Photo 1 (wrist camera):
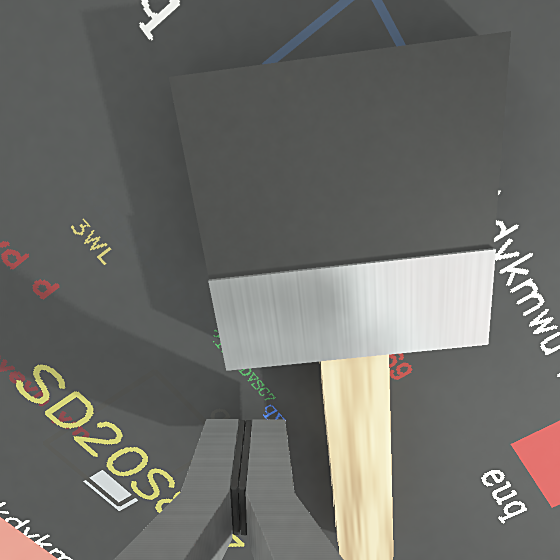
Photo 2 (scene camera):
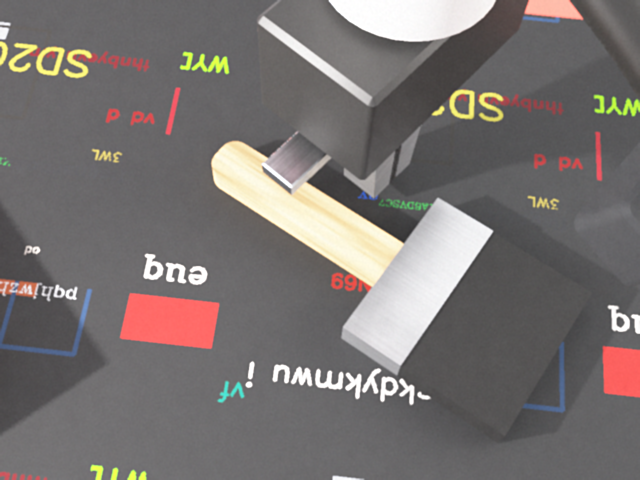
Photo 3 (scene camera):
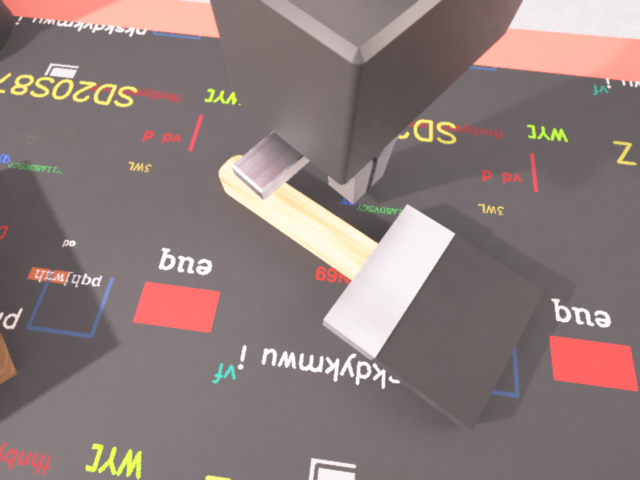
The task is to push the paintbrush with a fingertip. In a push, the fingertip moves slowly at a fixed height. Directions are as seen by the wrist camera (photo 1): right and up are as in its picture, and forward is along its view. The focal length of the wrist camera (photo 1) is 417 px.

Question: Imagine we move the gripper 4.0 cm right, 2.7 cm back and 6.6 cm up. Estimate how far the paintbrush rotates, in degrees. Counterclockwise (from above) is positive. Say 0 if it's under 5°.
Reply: -9

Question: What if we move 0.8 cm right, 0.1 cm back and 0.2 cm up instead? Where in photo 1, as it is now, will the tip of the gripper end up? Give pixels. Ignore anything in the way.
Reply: (273, 435)

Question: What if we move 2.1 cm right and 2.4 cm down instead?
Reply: (316, 521)
